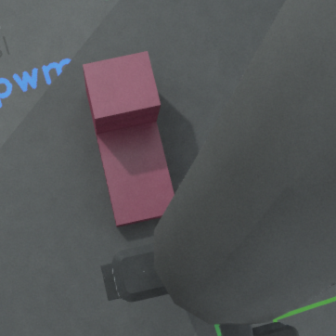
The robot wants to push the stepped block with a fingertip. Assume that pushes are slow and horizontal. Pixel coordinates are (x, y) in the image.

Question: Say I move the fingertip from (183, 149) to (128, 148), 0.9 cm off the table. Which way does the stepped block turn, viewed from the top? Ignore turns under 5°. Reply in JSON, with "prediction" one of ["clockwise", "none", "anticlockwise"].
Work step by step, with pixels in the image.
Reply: In the image, it goes mostly left.
The center of mass is at (125, 120). Projected to the push's height, it's at (125, 125).
The push's line passes below the center of mass.
Pushing left, below the center of mass, turns it clockwise.
Answer: {"prediction": "clockwise"}
